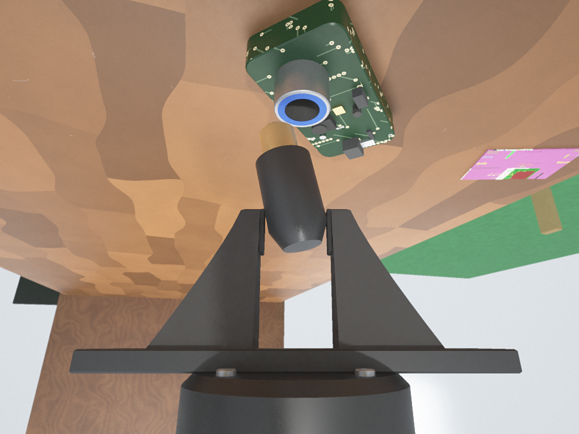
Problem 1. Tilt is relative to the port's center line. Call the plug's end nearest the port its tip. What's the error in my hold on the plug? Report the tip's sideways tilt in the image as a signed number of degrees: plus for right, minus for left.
-12°
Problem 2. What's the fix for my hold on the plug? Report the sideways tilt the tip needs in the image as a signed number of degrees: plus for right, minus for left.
12°
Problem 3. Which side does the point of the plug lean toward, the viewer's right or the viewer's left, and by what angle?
The viewer's left, 12°
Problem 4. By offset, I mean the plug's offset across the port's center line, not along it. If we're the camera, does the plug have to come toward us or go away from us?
away from us
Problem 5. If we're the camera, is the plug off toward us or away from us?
toward us
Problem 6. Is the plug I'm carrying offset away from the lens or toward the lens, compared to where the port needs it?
It's offset toward the lens.
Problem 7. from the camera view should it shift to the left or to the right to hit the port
to the right
